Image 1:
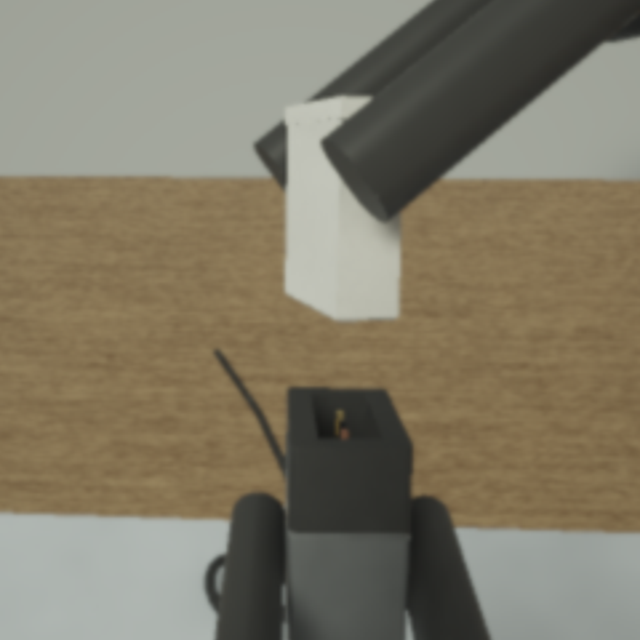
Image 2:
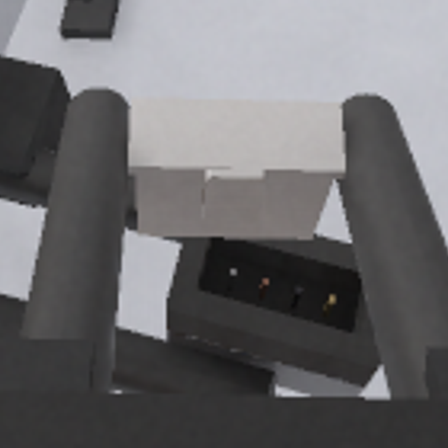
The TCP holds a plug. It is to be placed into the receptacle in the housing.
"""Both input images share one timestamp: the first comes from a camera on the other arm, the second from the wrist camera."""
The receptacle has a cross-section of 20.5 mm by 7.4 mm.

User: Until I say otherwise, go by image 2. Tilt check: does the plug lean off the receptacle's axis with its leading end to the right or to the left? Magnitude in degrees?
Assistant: 0 deg

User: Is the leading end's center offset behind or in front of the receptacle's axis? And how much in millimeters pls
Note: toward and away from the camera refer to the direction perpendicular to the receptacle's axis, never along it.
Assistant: 1.9 mm behind

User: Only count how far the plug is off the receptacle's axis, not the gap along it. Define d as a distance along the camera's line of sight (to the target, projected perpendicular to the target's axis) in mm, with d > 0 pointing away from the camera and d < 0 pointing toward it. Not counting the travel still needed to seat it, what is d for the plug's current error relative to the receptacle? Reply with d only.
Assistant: 1.9

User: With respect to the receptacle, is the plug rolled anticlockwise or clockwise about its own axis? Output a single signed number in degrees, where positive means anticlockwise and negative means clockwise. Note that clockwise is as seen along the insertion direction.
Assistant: 14

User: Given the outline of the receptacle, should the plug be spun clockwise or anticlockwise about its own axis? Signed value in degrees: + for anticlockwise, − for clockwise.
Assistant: -14

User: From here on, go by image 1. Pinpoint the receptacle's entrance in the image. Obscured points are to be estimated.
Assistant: (343, 414)

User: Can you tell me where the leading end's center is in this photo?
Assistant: (337, 306)

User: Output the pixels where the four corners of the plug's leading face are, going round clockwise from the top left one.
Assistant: (285, 294), (337, 293), (397, 320), (335, 321)

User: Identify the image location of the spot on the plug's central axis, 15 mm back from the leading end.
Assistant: (340, 171)

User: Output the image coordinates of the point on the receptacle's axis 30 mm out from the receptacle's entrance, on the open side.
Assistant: (350, 169)

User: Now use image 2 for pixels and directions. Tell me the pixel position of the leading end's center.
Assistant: (224, 209)

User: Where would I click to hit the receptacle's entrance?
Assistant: (283, 282)

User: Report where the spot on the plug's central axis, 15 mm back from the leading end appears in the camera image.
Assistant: (232, 160)

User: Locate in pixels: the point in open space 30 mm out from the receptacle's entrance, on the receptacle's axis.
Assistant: (309, 197)

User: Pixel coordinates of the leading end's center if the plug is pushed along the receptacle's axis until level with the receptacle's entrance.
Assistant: (219, 249)

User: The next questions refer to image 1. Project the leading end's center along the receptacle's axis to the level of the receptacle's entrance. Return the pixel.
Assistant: (333, 434)

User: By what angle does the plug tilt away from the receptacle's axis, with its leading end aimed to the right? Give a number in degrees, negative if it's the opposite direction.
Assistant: 0

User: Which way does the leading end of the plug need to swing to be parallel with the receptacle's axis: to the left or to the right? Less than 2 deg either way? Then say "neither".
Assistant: neither

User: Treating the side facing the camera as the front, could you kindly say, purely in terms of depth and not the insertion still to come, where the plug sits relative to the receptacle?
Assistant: In front of it
